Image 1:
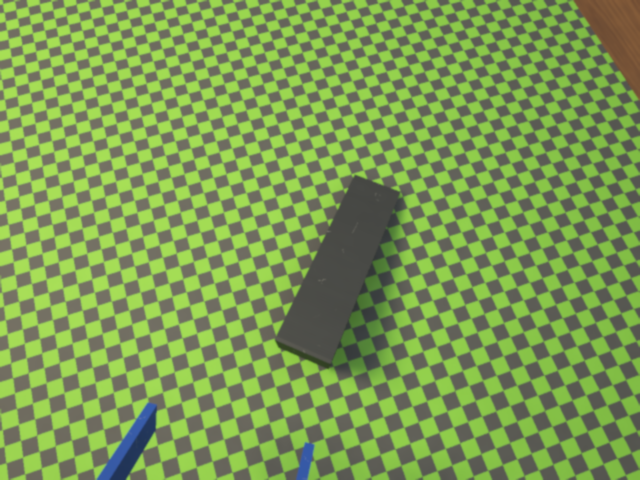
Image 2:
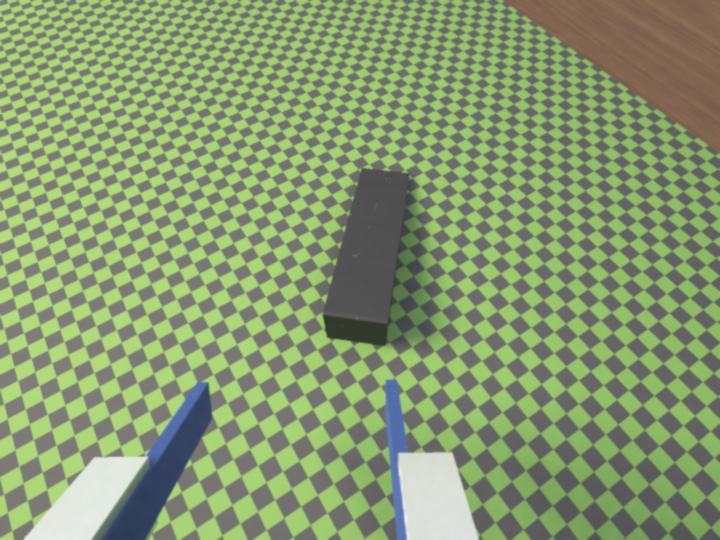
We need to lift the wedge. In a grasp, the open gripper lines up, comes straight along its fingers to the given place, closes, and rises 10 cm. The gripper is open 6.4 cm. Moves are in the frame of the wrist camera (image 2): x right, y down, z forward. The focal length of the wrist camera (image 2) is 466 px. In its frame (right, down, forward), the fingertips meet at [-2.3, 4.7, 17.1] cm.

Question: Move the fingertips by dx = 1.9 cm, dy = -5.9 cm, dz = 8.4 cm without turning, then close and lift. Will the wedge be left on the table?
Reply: No.

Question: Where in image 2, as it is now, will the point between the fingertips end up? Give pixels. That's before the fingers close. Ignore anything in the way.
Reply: [353, 247]
